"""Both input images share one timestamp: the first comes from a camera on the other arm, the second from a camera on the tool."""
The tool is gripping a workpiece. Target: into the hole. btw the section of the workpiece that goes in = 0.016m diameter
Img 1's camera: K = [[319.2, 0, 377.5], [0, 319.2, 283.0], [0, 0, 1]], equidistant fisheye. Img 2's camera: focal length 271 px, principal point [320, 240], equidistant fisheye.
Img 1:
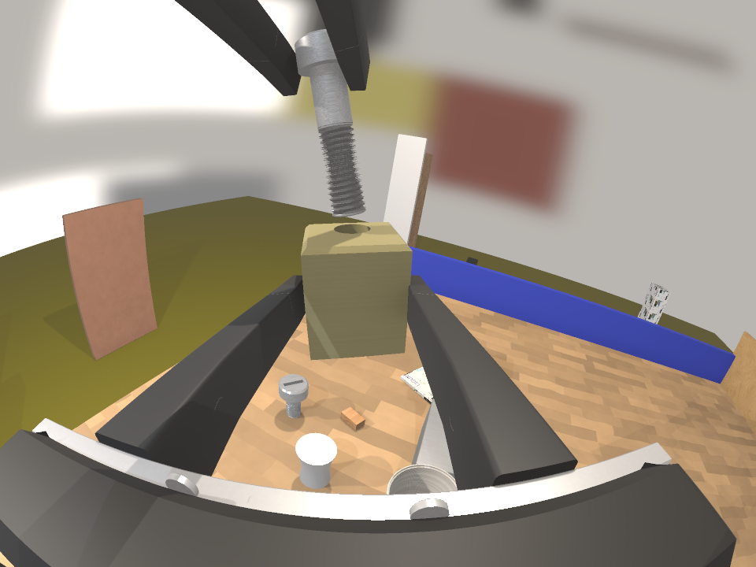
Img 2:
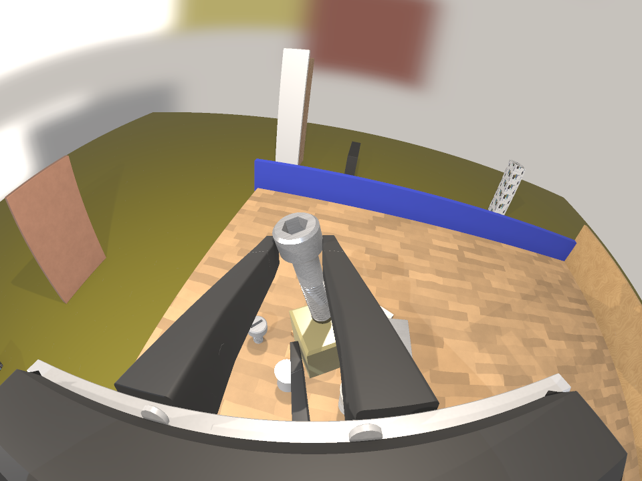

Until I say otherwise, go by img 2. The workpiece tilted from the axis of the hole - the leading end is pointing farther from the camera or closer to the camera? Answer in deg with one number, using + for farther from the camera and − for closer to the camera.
0
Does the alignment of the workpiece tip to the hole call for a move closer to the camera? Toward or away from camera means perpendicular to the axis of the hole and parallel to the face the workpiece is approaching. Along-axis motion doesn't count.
no
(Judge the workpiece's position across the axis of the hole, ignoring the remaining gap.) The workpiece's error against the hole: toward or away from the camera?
Toward
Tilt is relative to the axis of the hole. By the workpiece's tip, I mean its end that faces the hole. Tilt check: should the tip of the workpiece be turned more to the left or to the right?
left
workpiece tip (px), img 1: [349, 213]
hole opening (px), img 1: [352, 228]
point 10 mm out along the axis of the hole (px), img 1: [352, 207]
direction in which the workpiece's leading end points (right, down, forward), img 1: [0.14, 0.91, 0.38]
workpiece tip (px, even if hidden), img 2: [322, 312]
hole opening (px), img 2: [322, 314]
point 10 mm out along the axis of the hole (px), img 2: [322, 306]
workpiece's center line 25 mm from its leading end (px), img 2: [315, 292]
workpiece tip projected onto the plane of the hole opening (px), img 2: [322, 318]
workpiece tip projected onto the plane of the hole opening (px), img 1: [349, 230]
